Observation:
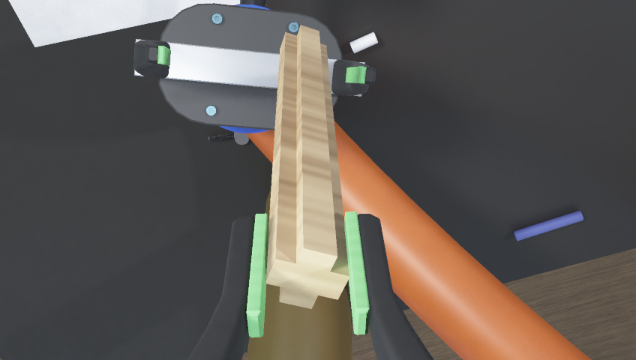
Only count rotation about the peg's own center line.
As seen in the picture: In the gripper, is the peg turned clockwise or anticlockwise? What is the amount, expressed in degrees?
clockwise, 20°
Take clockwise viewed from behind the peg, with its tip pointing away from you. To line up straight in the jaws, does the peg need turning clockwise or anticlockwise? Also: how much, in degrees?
anticlockwise, 20°
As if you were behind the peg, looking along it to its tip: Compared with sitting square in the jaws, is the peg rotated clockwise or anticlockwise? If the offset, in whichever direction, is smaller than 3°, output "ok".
clockwise
